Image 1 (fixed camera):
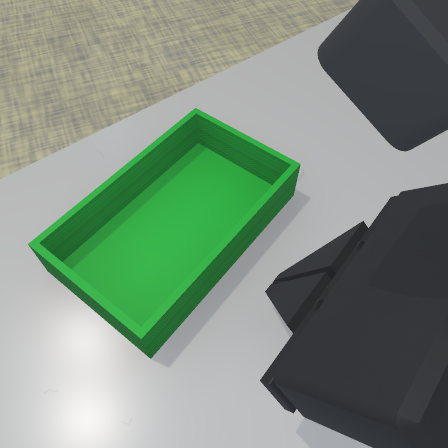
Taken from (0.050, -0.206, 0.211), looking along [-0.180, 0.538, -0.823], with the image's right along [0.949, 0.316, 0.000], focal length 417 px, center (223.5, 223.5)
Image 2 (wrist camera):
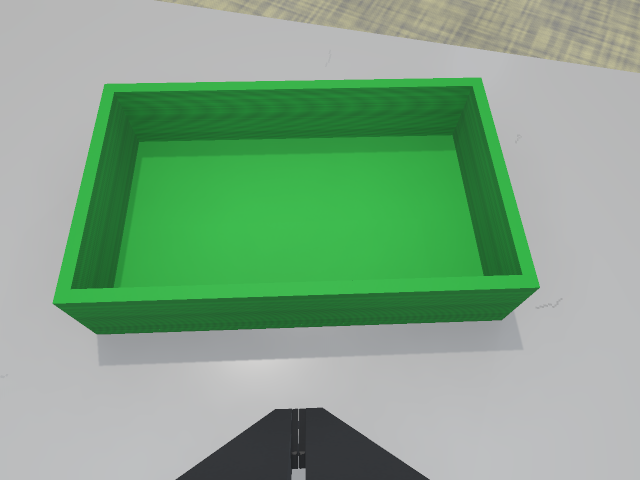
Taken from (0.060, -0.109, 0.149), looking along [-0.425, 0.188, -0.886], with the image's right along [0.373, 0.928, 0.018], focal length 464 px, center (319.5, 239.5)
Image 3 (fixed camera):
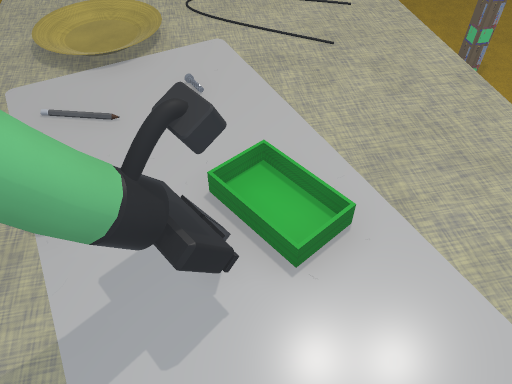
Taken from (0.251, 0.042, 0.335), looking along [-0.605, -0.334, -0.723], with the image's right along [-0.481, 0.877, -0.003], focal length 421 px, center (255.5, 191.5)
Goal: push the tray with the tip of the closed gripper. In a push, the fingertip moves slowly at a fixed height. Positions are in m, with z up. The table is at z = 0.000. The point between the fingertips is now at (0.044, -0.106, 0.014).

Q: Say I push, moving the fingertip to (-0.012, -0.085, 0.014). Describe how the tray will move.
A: It slides along with almost no turn.
